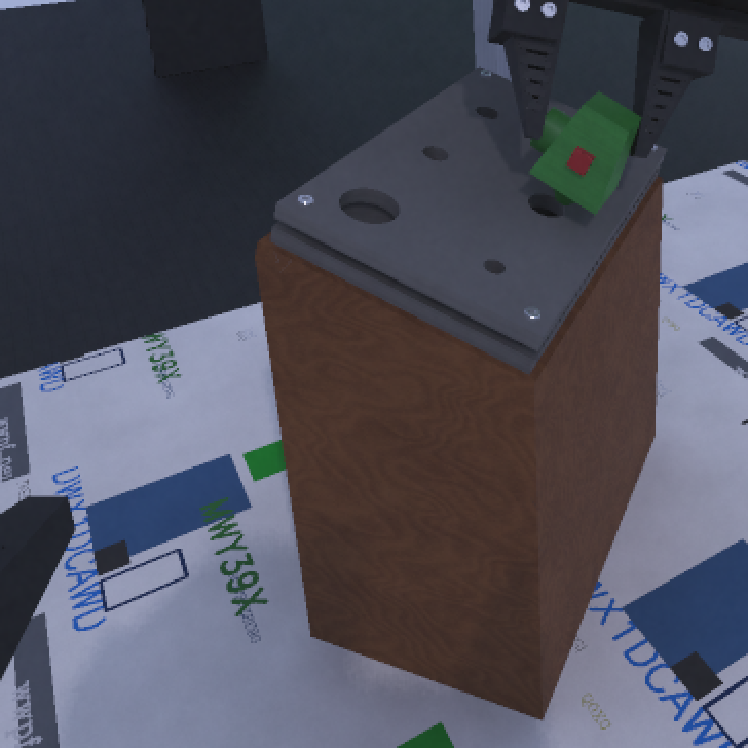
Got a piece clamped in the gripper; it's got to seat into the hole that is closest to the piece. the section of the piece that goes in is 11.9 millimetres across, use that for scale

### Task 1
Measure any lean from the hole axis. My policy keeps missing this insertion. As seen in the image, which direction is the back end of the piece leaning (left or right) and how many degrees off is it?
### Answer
Right, 9.5 degrees
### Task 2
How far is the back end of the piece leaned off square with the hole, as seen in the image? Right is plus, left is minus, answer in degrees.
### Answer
9.5°
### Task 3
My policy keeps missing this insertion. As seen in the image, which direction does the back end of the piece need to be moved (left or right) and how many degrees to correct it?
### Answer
Left, 9.5 degrees
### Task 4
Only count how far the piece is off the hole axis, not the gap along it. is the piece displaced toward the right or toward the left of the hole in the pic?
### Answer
toward the right
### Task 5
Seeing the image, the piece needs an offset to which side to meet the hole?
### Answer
The left
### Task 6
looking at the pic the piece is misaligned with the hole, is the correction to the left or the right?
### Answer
to the left
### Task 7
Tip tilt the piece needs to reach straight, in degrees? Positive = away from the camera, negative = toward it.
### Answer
+3.1°
